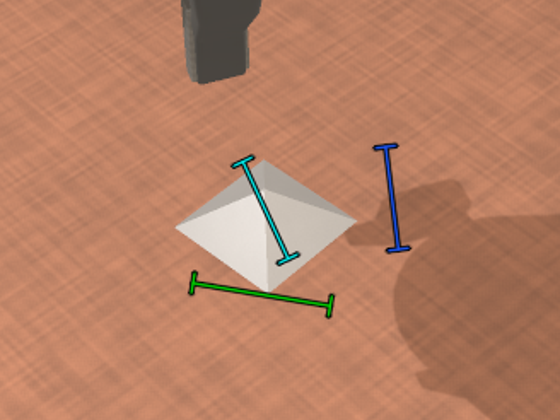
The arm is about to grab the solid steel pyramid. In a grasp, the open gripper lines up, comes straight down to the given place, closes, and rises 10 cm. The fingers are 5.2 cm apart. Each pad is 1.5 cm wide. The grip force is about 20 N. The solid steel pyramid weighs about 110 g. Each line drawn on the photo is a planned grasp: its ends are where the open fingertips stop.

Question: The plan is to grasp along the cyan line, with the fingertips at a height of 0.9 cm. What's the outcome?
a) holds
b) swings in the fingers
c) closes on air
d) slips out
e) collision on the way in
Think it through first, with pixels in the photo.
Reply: Open fingertips: [242, 161] and [288, 258]
Way in: clear.
The fingers overlap it by 0.9 cm from their tips.
They meet a corner or a slope.
That's too steep for friction to hold.
Answer: d
